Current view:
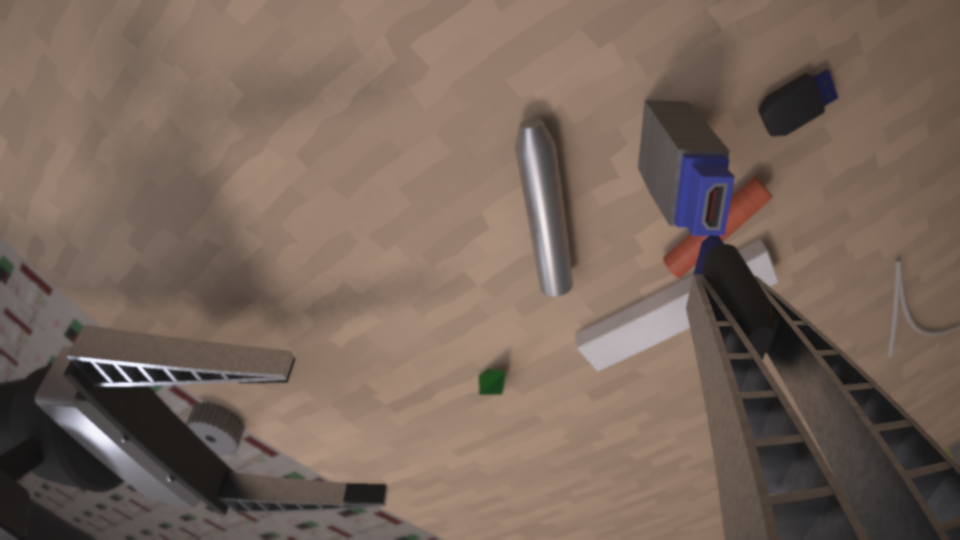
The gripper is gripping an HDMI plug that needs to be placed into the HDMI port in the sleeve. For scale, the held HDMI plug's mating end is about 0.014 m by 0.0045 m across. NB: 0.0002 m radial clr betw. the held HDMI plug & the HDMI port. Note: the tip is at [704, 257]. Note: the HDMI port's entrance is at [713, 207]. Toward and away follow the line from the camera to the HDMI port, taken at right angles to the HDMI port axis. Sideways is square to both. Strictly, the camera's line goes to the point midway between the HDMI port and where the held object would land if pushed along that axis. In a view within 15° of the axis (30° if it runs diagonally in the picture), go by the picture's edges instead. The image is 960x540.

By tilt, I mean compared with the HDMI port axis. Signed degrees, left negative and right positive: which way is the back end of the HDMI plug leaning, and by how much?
-1.8°
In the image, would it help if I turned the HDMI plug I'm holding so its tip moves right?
No
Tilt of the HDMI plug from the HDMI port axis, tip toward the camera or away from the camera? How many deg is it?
Toward, 0.6°
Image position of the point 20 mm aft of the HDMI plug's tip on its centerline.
[729, 304]
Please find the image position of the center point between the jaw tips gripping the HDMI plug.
[721, 292]
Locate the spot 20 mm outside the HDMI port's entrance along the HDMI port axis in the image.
[737, 237]
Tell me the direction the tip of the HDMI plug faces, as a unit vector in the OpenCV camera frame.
[0.04, -0.56, 0.83]
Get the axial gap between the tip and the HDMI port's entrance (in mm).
31.4 mm
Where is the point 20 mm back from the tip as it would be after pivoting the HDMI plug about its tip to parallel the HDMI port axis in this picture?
[731, 302]
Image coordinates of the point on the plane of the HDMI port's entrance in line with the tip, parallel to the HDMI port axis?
[671, 205]
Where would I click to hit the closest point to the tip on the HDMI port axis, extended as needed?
[753, 258]
